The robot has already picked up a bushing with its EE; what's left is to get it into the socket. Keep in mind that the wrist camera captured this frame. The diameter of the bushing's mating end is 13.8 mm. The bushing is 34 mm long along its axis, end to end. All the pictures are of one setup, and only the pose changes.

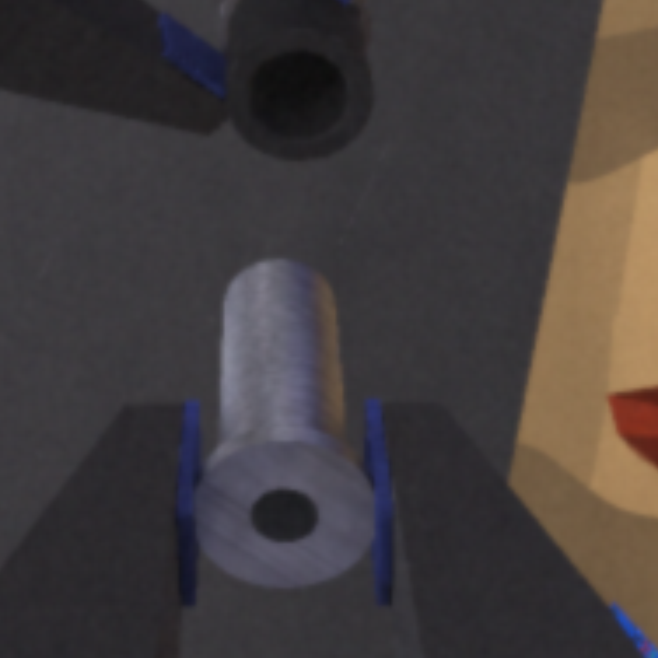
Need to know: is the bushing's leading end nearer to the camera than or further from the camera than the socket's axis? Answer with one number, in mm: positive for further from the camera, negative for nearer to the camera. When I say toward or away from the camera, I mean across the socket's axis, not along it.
14

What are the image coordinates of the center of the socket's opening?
x=299, y=97

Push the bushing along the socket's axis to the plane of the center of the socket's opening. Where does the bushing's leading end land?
x=277, y=185

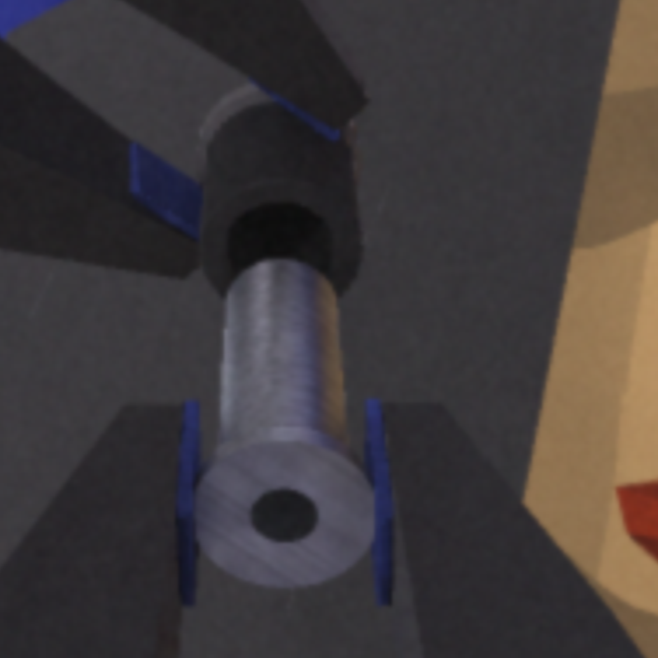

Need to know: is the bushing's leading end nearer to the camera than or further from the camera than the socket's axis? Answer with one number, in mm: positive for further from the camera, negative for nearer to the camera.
3

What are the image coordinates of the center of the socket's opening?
x=280, y=252

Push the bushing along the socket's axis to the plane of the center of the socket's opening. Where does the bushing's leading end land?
x=280, y=274

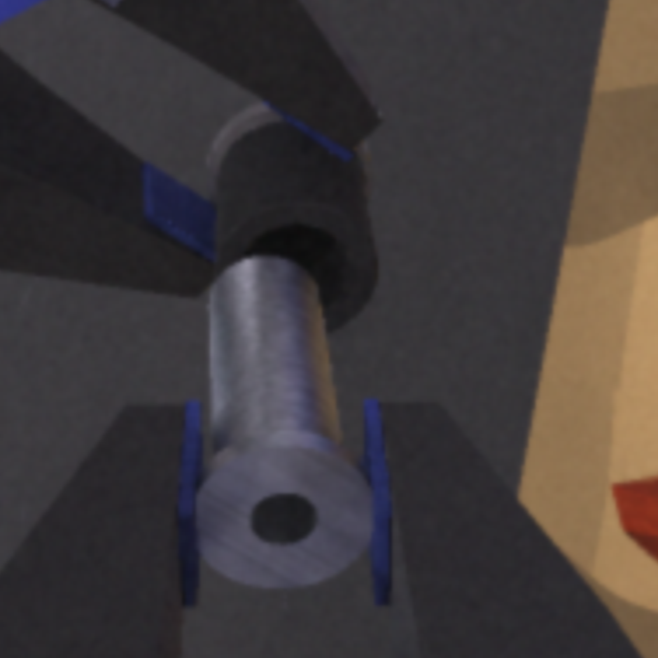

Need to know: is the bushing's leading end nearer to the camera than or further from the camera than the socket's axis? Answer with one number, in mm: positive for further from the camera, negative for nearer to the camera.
-1

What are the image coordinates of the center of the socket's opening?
x=296, y=273

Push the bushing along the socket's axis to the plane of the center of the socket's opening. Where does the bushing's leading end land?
x=263, y=271

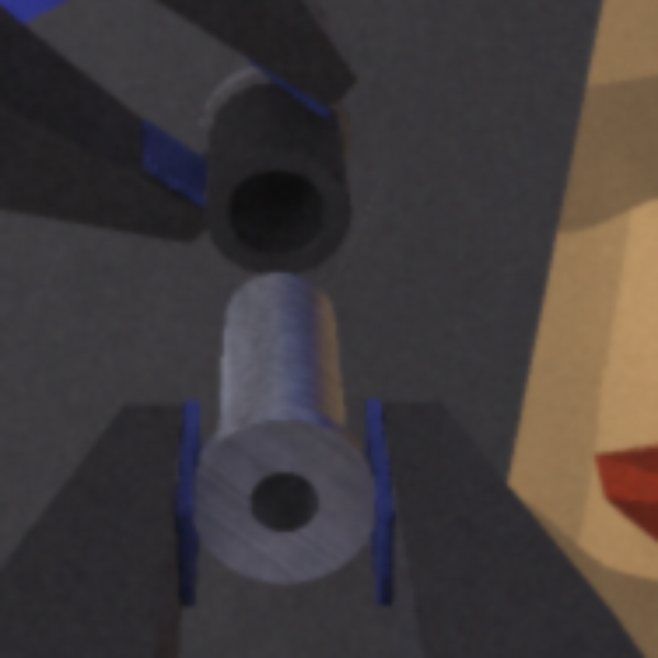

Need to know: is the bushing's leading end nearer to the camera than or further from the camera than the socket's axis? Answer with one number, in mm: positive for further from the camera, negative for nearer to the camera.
0

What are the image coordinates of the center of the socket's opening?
x=277, y=215

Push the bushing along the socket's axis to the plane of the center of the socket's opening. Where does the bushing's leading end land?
x=277, y=215

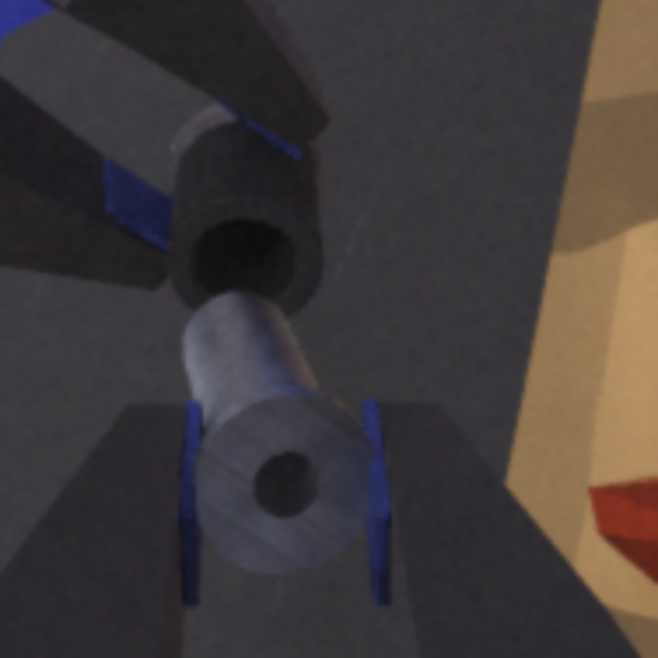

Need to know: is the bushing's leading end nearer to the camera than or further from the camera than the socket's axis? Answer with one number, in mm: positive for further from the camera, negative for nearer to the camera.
3

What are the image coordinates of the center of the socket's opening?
x=245, y=265

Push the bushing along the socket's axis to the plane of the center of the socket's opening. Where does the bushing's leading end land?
x=239, y=281

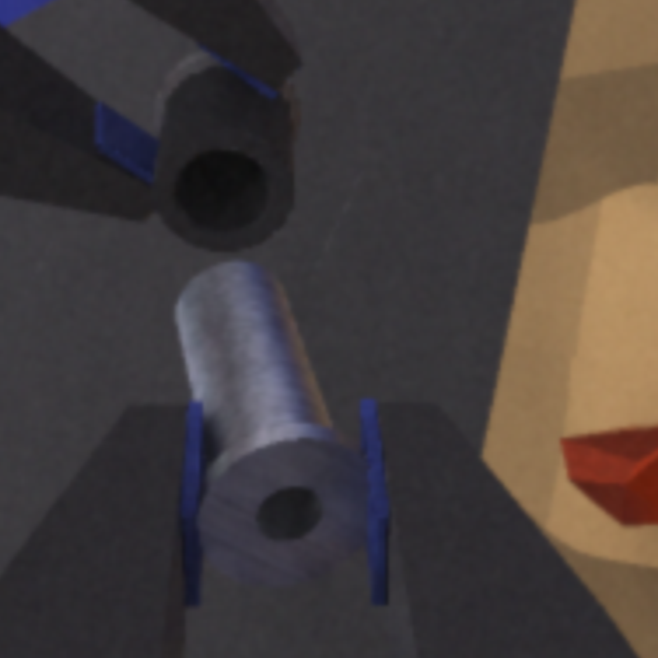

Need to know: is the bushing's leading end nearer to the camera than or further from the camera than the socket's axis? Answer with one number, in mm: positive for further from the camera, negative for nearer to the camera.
-3

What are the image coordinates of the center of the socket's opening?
x=223, y=192

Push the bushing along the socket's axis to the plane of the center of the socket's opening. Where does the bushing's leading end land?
x=236, y=178

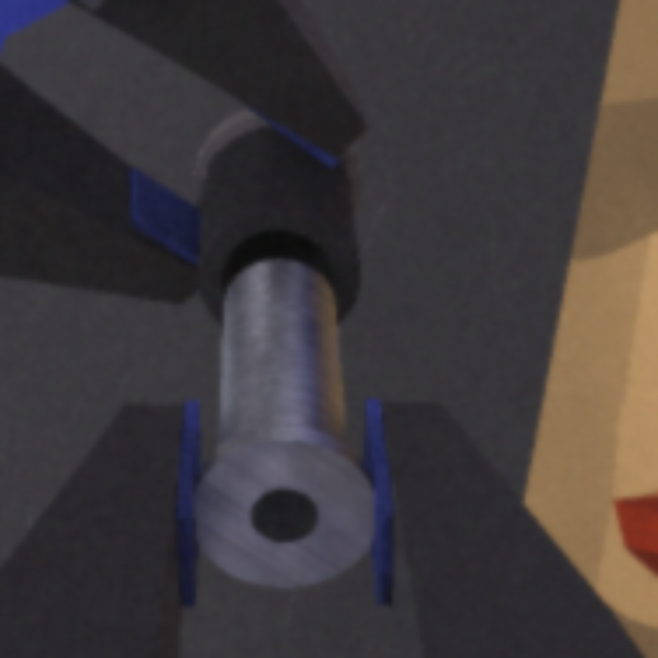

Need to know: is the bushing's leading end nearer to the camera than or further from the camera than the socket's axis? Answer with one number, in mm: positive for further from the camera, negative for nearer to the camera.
0

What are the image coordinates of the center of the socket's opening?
x=279, y=279

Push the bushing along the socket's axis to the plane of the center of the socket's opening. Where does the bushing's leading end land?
x=279, y=279
